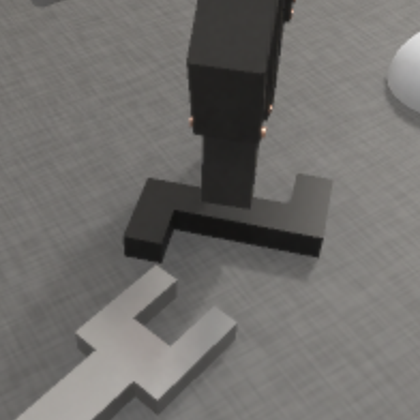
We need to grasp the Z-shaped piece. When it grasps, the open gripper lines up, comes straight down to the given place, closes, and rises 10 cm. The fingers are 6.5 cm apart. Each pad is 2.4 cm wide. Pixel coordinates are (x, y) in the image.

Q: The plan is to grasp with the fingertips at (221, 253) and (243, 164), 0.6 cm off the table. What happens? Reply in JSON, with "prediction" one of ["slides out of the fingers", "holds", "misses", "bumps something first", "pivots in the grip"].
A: {"prediction": "holds"}
